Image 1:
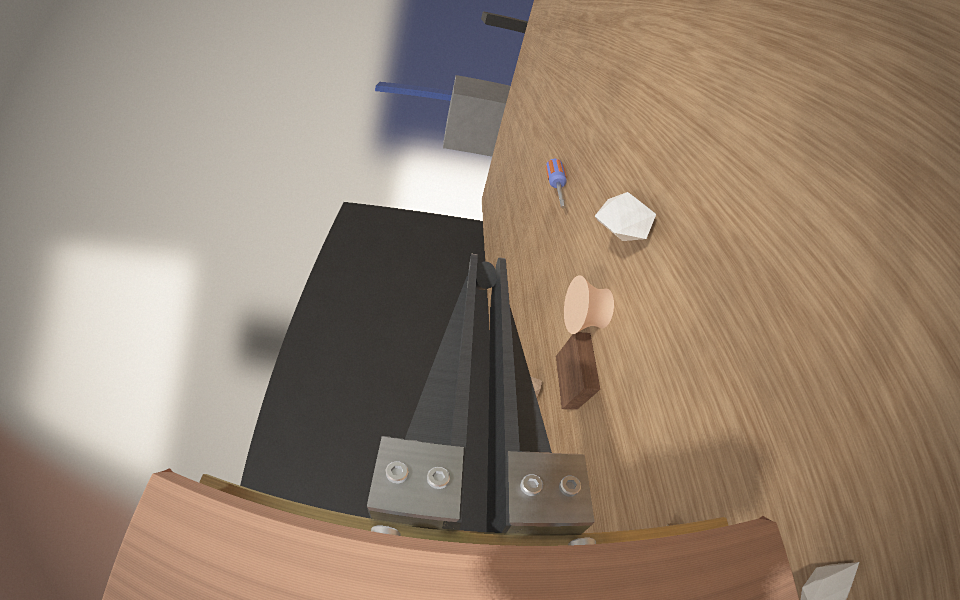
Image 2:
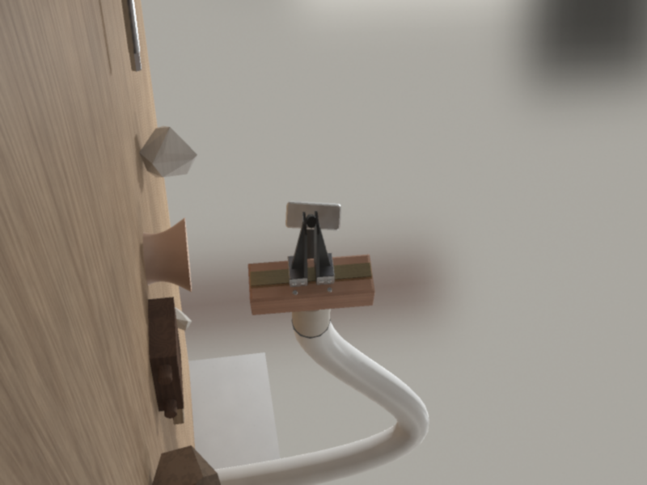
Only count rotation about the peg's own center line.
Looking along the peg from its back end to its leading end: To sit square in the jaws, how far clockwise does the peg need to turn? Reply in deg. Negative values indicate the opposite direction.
17
